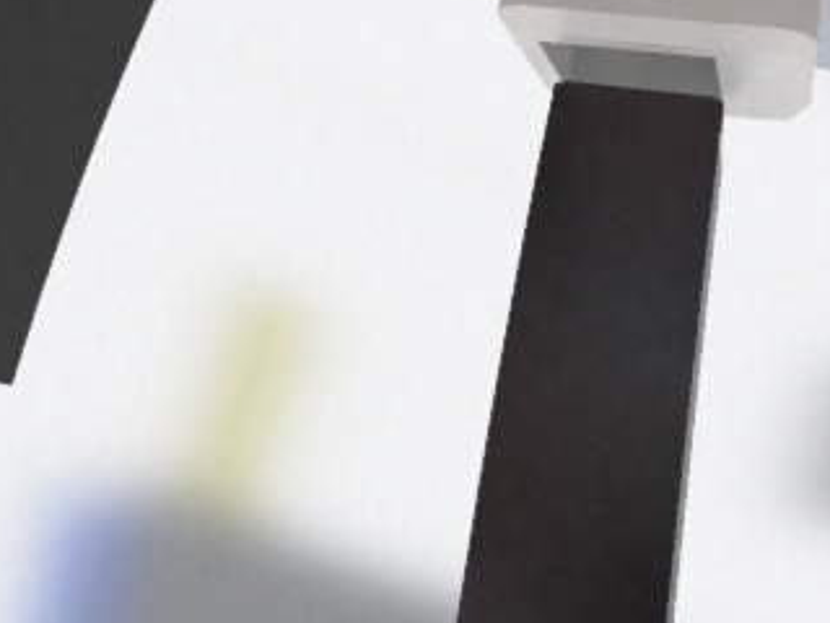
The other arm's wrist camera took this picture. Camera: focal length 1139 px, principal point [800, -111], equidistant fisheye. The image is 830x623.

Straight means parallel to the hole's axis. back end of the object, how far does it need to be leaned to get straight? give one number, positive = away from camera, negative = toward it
+14.1°
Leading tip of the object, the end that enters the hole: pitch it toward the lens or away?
Toward the lens
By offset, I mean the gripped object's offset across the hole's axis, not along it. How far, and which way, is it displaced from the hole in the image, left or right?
2 mm right
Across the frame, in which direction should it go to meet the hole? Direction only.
left
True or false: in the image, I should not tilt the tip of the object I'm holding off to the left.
False
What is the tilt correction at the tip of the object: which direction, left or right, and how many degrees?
Left, 1.8°
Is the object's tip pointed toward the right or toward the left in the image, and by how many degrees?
Toward the right, 1.8°
